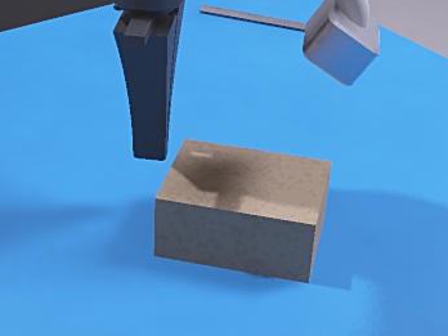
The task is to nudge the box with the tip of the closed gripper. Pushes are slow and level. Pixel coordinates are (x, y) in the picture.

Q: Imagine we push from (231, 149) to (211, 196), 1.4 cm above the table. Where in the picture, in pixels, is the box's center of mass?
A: (244, 208)

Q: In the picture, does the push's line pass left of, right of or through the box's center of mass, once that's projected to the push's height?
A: Left of it

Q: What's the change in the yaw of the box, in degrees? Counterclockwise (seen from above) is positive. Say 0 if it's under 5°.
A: 19
